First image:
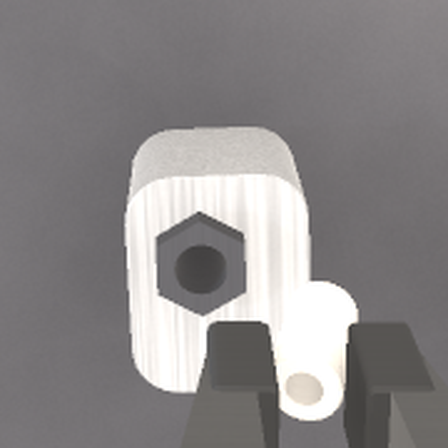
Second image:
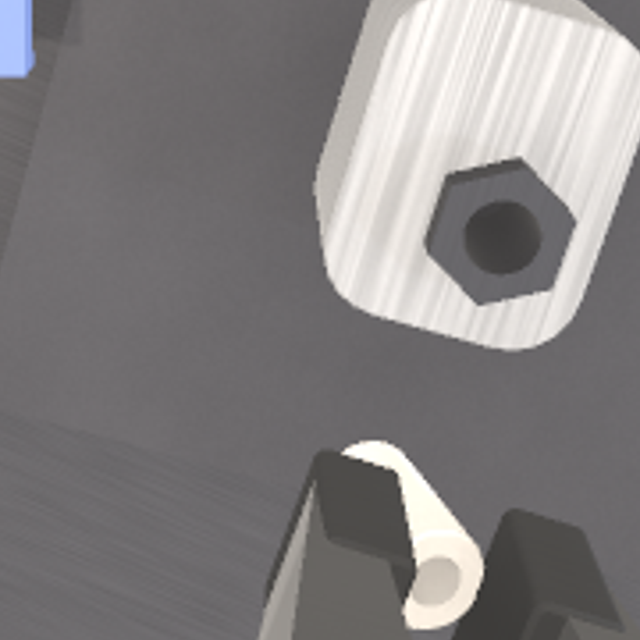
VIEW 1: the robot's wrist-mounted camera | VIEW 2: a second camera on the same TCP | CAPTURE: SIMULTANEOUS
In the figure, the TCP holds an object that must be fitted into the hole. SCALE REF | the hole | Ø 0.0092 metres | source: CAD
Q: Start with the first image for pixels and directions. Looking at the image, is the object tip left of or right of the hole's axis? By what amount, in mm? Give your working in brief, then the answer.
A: Tip at (322, 311), hole at (201, 269)
Gap along the axis ≈ 42.5 mm
Pushed straight in, it lands at (290, 190)
Its miss has a component of 99.4 px right
Scale that way ≈ 5.85 px/mm
Offset = 99.4 / 5.85 = 17.0 mm
So: Right, 17.0 mm
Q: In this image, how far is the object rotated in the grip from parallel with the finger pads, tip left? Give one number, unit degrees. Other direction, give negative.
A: -15
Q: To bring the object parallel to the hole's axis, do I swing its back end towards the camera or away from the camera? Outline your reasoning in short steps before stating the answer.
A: Tip at (322, 311)
10 mm back along its center line: (311, 357)
If it were straight, that would be at (333, 352)
The difference has a component of 4.1 px away from the camera
At about 7.48 px/mm, that's 4.1 / 7.48 = 0.5 mm
Its back end leans asin(0.5 / 10) = 3° that way, so its tip points towards the camera
So: Towards
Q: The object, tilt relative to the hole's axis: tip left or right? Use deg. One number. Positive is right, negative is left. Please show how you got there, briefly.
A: Tip at (322, 311)
10 mm back along its center line: (311, 357)
If it were straight, that would be at (333, 352)
The difference has a component of 21.9 px left
At about 8.3 px/mm, that's 21.9 / 8.3 = 2.6 mm
Its back end leans asin(2.6 / 10) = 15° that way, so its tip points right
So: 15
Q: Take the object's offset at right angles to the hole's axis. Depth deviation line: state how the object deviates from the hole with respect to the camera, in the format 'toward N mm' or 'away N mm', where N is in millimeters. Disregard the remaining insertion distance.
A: toward 12.4 mm
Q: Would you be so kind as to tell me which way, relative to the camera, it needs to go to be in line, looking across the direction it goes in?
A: Away from the camera
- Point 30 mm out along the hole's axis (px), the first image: (204, 362)
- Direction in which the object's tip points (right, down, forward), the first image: [0.26, -0.30, 0.92]
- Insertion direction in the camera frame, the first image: [0.01, -0.22, 0.97]
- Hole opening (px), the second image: (502, 237)
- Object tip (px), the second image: (366, 486)
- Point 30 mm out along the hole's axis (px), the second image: (552, 340)
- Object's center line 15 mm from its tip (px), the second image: (429, 573)
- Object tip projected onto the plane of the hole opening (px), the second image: (339, 309)
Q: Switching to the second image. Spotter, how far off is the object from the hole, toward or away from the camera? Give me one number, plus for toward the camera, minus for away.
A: -2.8 mm
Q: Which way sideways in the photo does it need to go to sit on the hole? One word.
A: right
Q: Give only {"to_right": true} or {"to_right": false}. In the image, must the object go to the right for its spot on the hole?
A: {"to_right": true}
